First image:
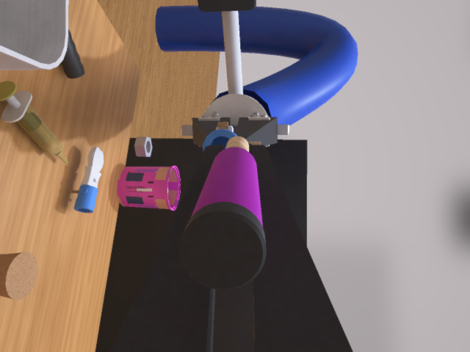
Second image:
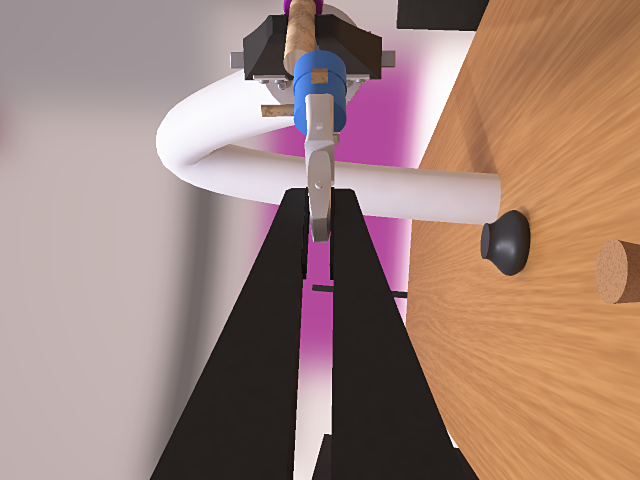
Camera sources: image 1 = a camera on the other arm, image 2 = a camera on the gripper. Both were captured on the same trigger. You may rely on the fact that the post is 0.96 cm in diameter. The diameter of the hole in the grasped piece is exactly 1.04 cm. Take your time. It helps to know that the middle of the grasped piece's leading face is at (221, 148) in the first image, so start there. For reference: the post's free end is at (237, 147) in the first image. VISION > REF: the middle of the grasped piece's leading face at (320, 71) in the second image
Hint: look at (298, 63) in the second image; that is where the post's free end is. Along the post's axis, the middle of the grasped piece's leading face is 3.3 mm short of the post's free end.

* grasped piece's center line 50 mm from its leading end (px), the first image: (226, 142)
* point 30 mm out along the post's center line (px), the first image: (239, 136)
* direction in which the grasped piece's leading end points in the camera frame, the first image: [-0.02, 0.13, -0.99]
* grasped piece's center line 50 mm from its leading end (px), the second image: (320, 197)
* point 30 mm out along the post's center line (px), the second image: (293, 121)
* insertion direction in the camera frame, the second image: [0.02, -0.77, 0.64]
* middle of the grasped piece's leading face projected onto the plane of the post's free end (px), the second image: (320, 66)
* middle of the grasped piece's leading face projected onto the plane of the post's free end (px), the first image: (221, 149)
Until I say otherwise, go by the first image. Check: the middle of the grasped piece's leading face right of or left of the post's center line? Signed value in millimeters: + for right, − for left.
-6.9
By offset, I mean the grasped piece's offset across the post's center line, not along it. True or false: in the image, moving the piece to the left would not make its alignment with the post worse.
False
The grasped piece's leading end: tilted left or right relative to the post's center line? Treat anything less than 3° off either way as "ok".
ok
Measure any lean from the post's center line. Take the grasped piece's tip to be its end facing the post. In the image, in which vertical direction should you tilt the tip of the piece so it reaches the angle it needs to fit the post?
Down
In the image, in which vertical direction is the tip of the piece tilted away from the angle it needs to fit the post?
Up
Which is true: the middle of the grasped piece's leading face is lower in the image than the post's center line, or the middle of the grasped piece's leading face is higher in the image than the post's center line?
lower
